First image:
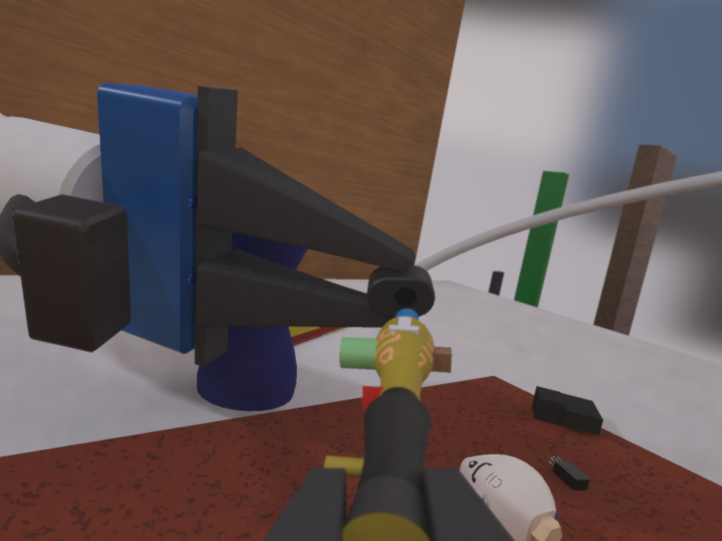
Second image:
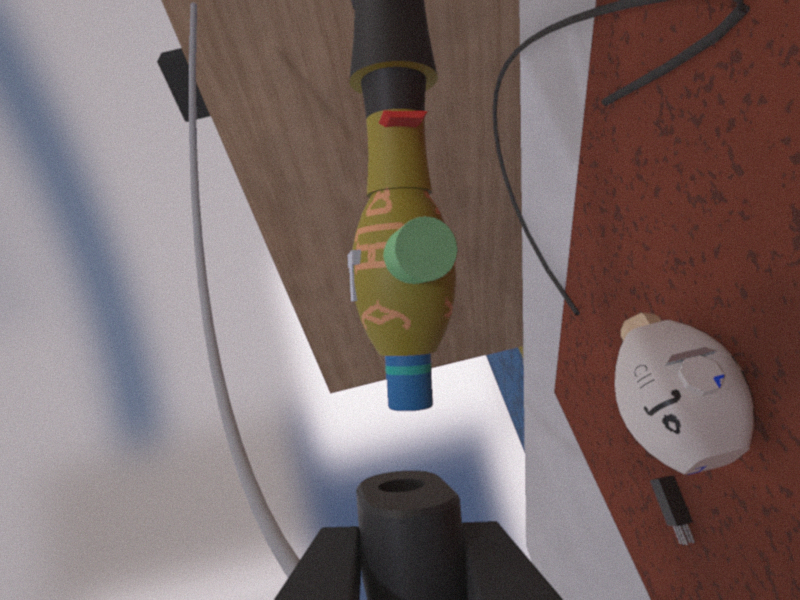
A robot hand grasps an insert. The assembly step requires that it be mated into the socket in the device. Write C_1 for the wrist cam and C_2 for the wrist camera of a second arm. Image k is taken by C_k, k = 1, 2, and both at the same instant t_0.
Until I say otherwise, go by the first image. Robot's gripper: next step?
Swing the insert's tail end 4° right, pivoting on its leading end. Move the insert 2.7 mm closer to the camera. Then guide it straight in.
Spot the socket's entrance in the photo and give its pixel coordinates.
x=405, y=297
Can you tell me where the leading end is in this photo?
x=407, y=318
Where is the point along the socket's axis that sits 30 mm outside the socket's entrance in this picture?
x=408, y=332
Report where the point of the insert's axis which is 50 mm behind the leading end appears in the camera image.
x=399, y=402
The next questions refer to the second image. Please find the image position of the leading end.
x=410, y=407
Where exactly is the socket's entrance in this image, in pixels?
x=401, y=485
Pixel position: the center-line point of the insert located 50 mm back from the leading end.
x=395, y=124
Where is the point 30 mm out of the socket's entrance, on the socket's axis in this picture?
x=388, y=312
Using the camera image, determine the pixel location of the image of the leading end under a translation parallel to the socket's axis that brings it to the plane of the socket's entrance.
x=416, y=483
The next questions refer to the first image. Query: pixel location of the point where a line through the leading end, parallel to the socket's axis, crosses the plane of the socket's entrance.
x=405, y=304
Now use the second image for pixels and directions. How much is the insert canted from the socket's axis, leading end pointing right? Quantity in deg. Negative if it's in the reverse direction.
-1
